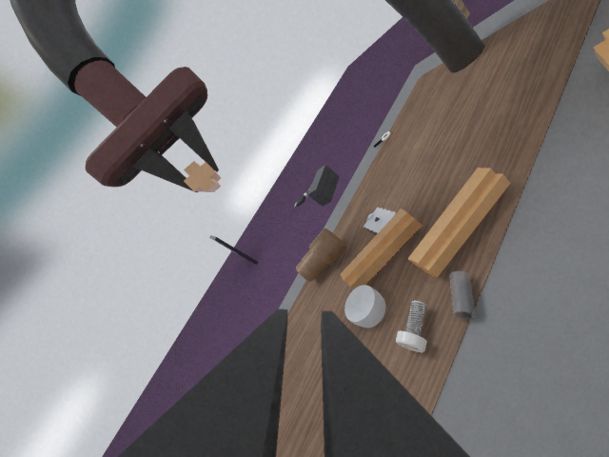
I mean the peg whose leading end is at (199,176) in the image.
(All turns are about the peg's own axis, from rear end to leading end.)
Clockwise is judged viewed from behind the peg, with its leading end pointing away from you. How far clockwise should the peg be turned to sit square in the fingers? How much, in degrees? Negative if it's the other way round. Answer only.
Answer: 4.7

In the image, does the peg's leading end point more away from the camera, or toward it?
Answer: Toward
